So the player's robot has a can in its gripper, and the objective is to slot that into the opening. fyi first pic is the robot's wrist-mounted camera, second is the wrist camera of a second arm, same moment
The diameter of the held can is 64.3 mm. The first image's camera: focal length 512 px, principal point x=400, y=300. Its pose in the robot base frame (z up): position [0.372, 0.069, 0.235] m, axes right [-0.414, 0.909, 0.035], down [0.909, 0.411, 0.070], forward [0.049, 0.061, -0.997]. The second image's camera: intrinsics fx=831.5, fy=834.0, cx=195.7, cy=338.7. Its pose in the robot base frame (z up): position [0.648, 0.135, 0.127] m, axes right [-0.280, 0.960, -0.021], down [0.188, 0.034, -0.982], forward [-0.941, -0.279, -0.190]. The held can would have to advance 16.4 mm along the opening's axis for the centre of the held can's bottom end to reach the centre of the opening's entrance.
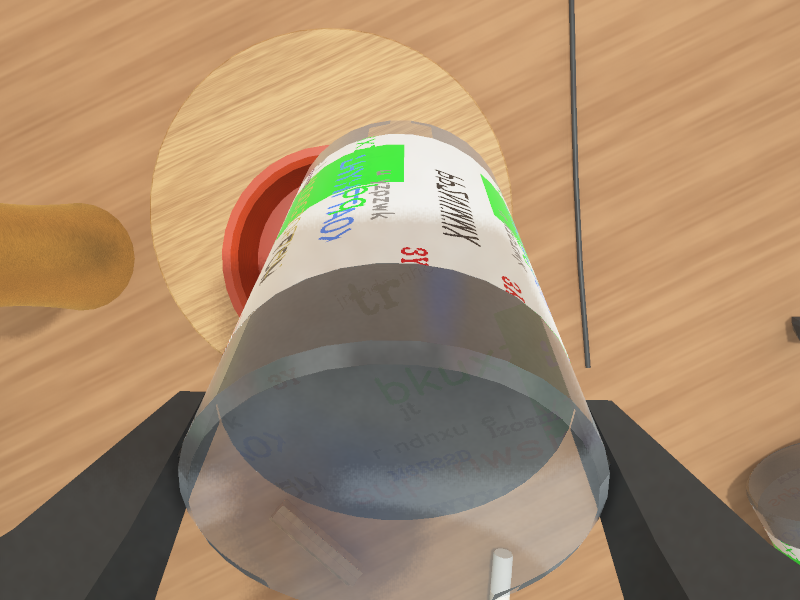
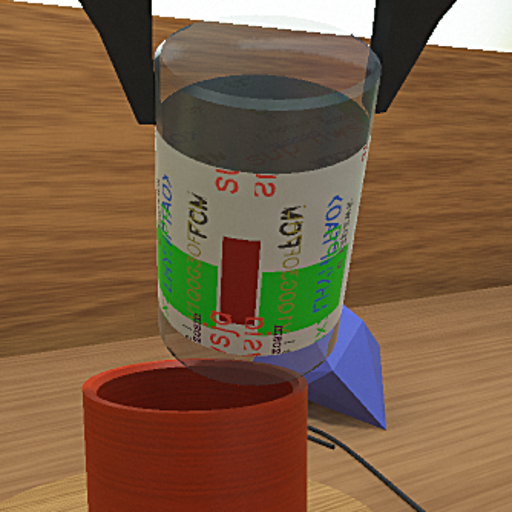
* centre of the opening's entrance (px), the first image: x=336, y=260
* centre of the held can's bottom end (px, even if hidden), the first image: x=399, y=223
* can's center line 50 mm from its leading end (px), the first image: x=397, y=317
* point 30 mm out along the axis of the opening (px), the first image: x=326, y=259
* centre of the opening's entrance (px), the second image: x=194, y=382
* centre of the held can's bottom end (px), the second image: x=247, y=327
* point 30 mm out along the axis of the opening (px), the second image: x=192, y=296
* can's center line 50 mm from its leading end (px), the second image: x=256, y=208
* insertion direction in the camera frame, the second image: [0.02, 0.98, 0.19]
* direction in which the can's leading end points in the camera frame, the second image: [-0.01, 0.76, 0.65]
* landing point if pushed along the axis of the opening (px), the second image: x=248, y=371
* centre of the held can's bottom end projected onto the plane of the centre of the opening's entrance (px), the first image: x=398, y=227

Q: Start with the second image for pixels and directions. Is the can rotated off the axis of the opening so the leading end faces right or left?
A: left

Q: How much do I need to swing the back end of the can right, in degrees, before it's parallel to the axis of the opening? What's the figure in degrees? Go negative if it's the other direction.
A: -3

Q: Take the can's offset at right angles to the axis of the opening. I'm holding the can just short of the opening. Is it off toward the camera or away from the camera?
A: It's off away from the camera.

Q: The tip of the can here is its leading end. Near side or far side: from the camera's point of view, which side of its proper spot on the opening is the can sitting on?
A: Far side

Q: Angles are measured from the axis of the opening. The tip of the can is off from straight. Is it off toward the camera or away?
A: away

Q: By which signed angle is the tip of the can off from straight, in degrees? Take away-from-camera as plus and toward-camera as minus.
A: +30°

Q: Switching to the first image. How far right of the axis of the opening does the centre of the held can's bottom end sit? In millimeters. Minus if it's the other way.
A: +21.4

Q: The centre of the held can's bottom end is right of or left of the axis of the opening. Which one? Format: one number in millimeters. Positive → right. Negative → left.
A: +21.4

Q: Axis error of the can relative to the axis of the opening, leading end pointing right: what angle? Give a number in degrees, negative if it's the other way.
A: +2

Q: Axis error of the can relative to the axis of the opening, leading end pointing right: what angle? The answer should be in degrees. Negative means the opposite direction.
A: +2
